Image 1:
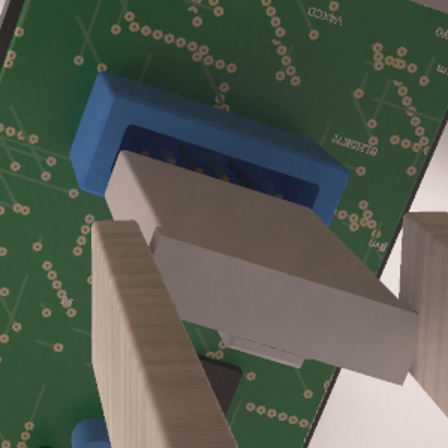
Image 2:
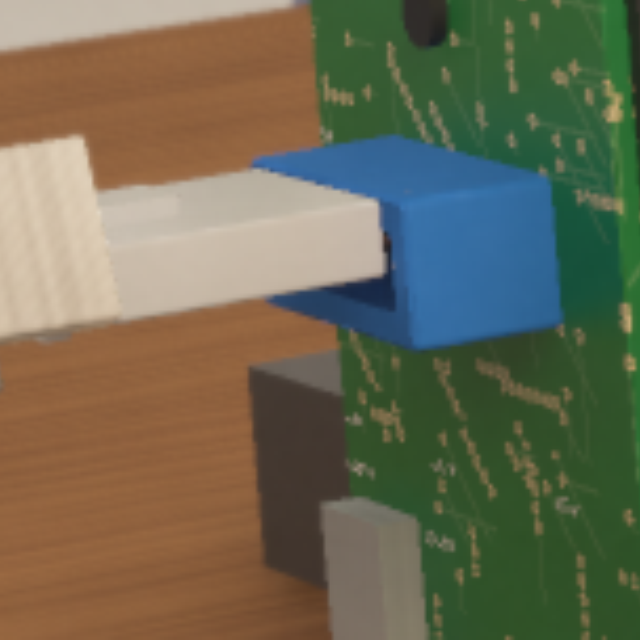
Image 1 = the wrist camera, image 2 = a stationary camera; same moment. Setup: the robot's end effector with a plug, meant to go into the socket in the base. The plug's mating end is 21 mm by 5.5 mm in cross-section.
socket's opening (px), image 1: (215, 180)
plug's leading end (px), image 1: (207, 202)
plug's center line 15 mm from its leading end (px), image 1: (245, 256)
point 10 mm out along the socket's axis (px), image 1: (239, 212)
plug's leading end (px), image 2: (322, 221)
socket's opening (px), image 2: (329, 253)
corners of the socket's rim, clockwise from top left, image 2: (265, 195), (390, 232), (396, 313), (271, 273)
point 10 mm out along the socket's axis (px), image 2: (202, 275)
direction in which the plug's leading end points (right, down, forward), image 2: [0.90, -0.10, 0.43]
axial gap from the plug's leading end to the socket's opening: 0.4 mm
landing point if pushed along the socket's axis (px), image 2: (326, 220)
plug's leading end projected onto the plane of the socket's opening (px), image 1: (206, 201)
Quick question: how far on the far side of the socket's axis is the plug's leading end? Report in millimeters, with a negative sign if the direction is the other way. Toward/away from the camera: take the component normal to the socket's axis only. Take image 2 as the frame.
-0.5
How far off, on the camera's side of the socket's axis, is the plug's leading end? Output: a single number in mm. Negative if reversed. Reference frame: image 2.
0.5
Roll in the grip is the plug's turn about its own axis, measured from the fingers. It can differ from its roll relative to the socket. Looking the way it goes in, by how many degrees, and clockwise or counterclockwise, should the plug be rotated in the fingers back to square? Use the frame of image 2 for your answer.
It should be rotated 19° counterclockwise back to square.
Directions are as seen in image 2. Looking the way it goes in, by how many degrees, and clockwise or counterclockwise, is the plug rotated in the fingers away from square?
It's rotated 19° clockwise away from square.
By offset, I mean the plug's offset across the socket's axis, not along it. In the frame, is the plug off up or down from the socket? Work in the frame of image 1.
down
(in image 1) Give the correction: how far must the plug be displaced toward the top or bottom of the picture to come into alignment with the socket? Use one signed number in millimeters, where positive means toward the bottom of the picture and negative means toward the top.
-2.3 mm
